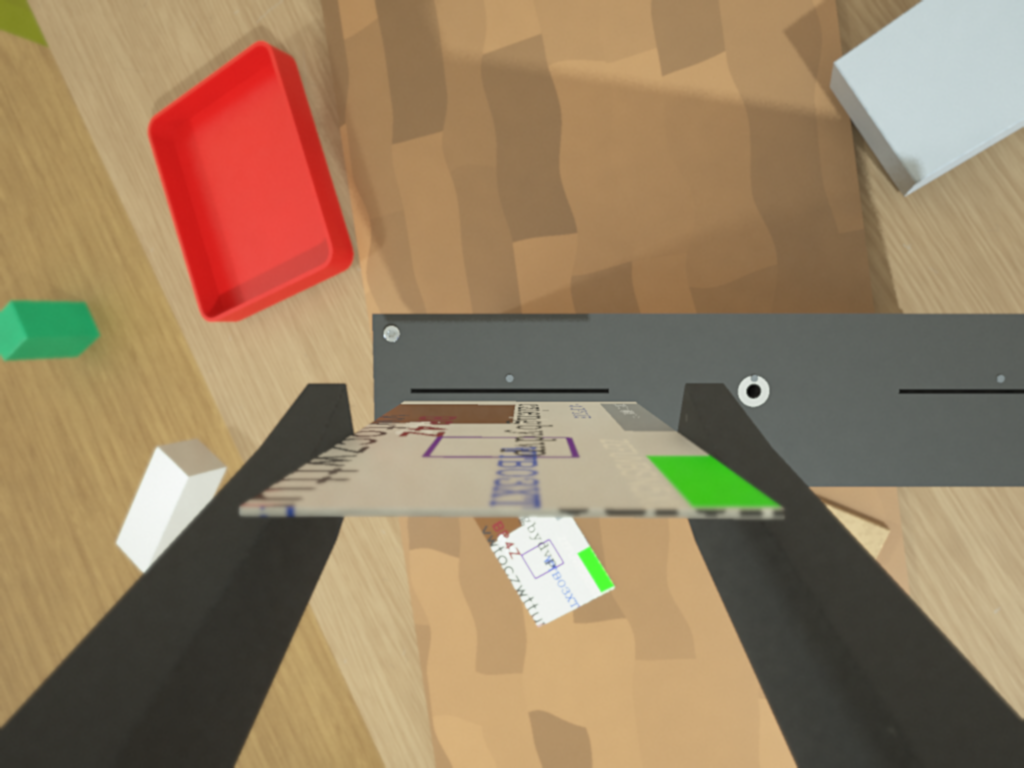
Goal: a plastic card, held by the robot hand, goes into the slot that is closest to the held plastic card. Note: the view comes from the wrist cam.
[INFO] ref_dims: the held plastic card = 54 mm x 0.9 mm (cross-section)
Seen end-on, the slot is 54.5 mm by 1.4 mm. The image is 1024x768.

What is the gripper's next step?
Move the plastic card 2.7 mm left. Then slide it straight in.
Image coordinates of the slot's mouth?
(509, 390)
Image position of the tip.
(519, 403)
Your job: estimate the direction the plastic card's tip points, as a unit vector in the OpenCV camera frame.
[0.02, -0.09, 1.00]
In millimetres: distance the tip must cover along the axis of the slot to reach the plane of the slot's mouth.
Hard to tell when looking along the axis: about 18 to 36 mm. A look from the side would settle it.
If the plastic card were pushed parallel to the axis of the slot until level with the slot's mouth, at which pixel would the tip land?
(519, 391)
